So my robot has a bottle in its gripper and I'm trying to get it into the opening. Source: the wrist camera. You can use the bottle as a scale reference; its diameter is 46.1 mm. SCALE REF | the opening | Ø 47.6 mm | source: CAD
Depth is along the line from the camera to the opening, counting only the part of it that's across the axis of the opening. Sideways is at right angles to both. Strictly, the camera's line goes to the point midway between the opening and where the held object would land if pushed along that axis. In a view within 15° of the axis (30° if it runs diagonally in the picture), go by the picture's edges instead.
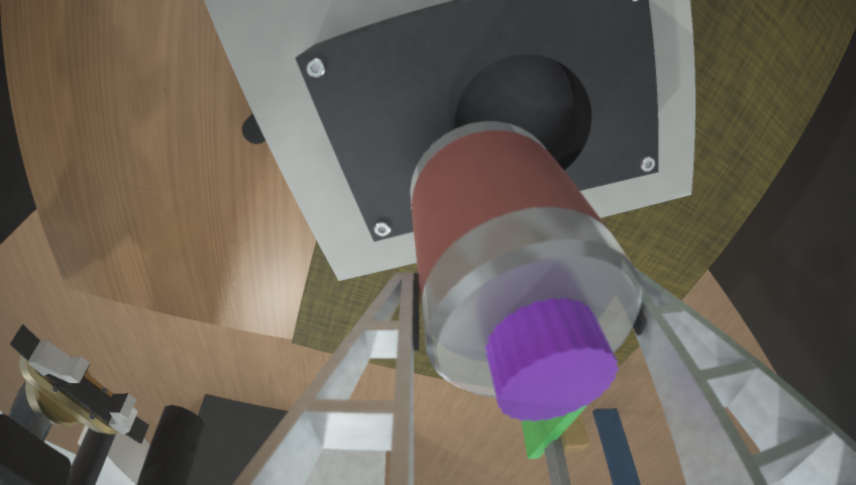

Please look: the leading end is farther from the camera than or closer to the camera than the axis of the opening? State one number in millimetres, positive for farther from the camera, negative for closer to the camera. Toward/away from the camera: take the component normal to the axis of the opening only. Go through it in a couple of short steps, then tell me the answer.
Leading end at (483, 188), opening at (525, 123)
Gap along the axis ≈ 15.4 mm
Pushed straight in, it lands at (477, 167)
Its miss has a component of 20.7 px farther from the camera
Scale that way ≈ 2.67 px/mm
Offset = 20.7 / 2.67 = 7.8 mm
Answer: 7.8
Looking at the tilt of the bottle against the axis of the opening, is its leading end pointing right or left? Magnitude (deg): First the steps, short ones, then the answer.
Leading end at (483, 188)
50 mm back along its center line: (527, 299)
If it were straight, that would be at (512, 301)
The difference has a component of 13.9 px right
At about 4.56 px/mm, that's 13.9 / 4.56 = 3.0 mm
Its tail end leans asin(3.0 / 50) = 3° that way, so its leading end points left
Answer: 3° left
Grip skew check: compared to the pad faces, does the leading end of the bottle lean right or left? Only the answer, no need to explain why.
left
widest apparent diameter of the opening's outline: 139 px
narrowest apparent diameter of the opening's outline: 129 px
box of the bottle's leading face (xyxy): [417, 126, 546, 242]
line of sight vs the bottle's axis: 31°
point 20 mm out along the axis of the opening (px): (541, 147)
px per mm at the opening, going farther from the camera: 2.7
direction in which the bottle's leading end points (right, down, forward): [-0.08, -0.59, 0.81]
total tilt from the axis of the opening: 4°
